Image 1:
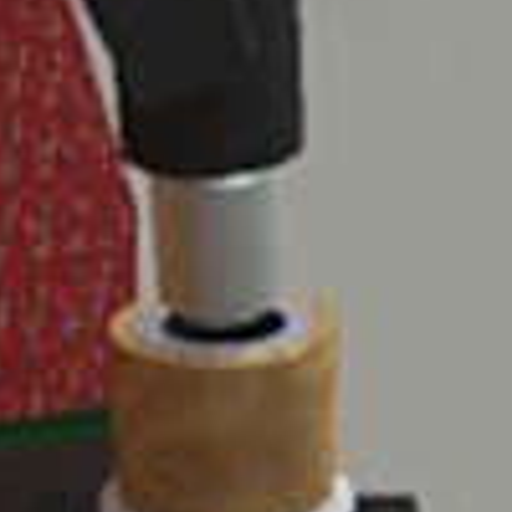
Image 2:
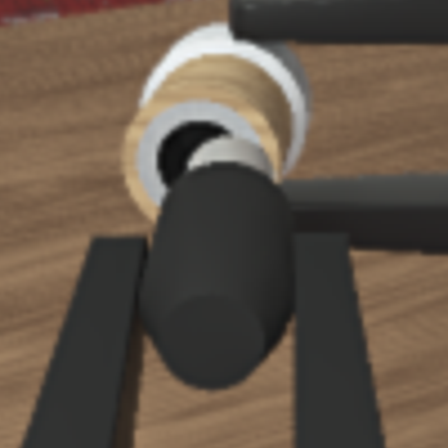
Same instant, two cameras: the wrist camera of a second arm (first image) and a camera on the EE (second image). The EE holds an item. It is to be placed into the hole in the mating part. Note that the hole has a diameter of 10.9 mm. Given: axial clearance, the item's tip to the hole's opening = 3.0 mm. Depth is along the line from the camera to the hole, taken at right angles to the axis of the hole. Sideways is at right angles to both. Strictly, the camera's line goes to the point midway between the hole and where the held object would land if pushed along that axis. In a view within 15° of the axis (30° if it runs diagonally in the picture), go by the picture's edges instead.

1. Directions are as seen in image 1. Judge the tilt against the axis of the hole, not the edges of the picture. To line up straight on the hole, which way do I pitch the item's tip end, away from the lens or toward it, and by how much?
Toward the lens, 6°
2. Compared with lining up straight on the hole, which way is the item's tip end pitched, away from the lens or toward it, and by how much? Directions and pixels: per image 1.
Away from the lens, 6°
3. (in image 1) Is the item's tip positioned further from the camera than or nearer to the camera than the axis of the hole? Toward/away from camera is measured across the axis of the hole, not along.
nearer
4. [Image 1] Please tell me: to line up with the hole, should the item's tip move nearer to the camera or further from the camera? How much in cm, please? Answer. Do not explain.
0.41 cm further
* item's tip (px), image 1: [222, 306]
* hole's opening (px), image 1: [224, 322]
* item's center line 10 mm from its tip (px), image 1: [215, 193]
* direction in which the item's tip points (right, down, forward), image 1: [0.03, 0.92, 0.38]
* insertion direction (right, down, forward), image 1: [0.00, 0.96, 0.28]
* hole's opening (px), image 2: [201, 163]
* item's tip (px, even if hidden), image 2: [231, 173]
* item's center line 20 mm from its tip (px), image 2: [222, 249]
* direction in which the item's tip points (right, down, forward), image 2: [-0.02, -0.22, 0.98]
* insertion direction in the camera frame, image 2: [0.09, -0.18, 0.98]
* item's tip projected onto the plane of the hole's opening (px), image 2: [235, 164]
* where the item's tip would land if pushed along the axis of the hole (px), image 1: [223, 340]
